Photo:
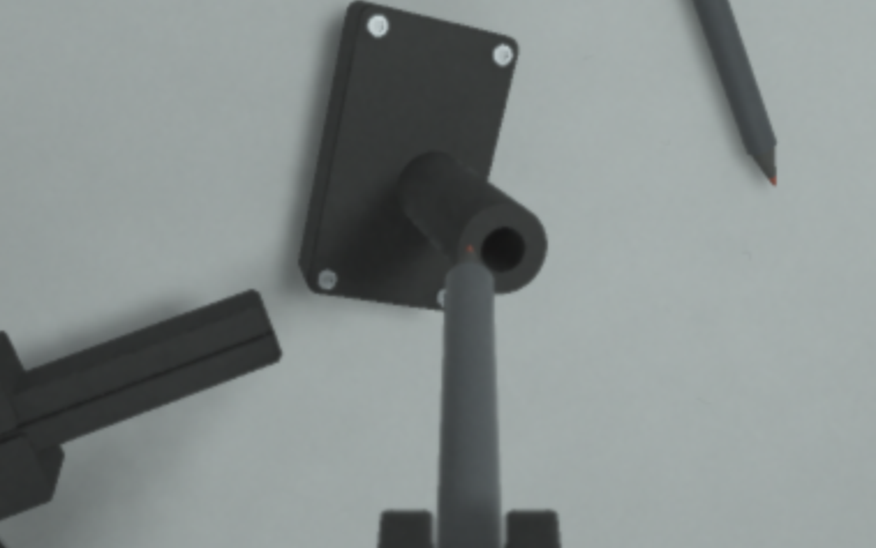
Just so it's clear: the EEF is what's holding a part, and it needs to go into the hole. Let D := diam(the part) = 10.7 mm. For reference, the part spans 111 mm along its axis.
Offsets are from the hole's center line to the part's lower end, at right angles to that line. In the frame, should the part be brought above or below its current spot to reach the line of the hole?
Below

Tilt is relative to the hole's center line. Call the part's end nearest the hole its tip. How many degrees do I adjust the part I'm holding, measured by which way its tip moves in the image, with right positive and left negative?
-16°

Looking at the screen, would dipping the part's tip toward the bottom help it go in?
Yes

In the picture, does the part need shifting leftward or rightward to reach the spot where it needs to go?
It needs shifting rightward.
